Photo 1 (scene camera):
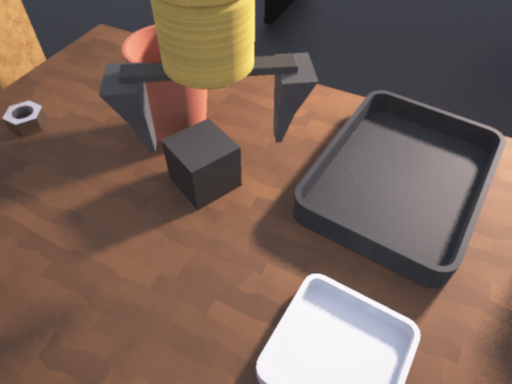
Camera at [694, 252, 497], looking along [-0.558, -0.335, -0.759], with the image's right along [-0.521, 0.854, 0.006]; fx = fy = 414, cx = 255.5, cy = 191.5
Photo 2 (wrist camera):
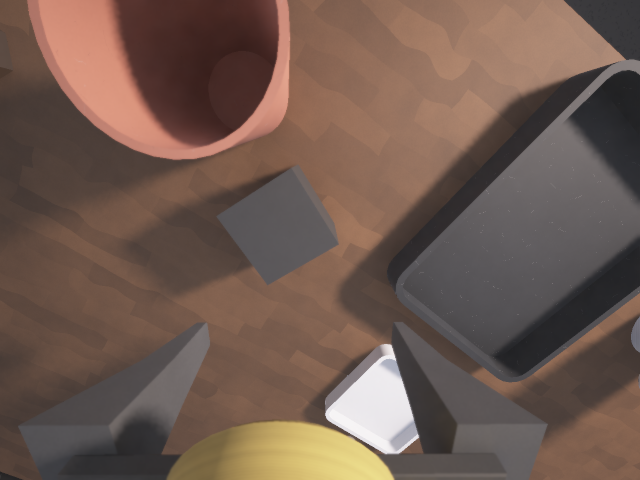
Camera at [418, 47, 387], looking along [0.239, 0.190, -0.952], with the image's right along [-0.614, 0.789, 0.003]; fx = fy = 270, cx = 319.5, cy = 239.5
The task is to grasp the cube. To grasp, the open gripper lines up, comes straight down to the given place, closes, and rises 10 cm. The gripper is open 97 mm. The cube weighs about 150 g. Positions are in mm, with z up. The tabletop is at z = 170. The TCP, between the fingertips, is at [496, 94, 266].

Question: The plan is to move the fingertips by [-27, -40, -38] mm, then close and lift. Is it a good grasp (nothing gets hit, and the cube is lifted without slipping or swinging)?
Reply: No.

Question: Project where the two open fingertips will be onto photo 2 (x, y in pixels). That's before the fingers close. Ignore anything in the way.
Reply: [198, 230] and [357, 230]

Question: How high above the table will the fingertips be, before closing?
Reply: 58 mm
